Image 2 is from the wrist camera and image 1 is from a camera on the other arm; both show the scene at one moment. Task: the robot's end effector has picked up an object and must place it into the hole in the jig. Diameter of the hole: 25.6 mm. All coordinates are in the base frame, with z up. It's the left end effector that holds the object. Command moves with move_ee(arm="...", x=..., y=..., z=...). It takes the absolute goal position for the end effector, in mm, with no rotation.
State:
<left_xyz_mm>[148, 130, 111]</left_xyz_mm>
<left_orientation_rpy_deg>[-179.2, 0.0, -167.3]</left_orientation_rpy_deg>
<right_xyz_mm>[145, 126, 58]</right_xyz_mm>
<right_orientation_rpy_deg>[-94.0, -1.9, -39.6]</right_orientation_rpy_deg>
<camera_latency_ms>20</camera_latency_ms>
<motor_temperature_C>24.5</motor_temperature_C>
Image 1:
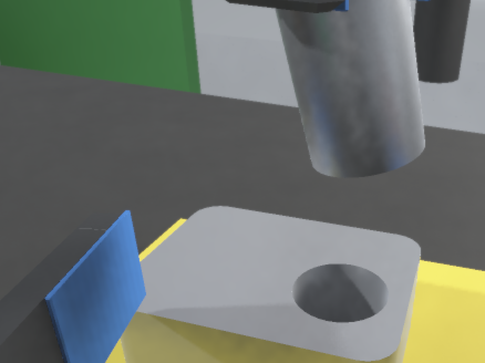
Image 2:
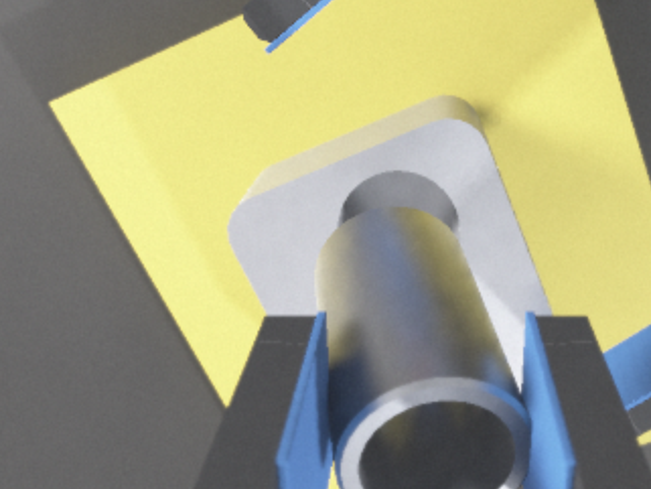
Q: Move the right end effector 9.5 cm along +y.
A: move_ee(arm="right", x=145, y=221, z=58)
